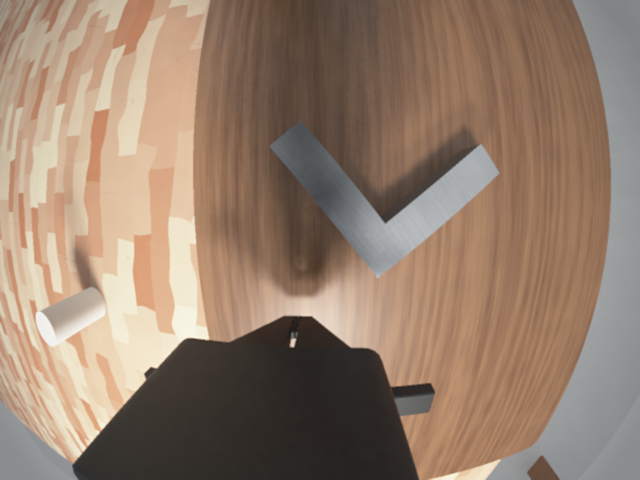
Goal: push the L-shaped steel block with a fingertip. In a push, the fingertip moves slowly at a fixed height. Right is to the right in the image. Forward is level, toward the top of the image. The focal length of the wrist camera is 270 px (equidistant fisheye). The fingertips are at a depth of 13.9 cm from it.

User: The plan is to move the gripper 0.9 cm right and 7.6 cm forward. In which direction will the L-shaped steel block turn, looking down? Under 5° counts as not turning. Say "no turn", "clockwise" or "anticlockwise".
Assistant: clockwise

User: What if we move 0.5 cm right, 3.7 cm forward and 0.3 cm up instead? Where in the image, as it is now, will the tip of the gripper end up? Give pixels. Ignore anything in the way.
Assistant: (305, 251)

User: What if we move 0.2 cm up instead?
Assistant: (297, 319)

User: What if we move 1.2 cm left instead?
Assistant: (275, 317)
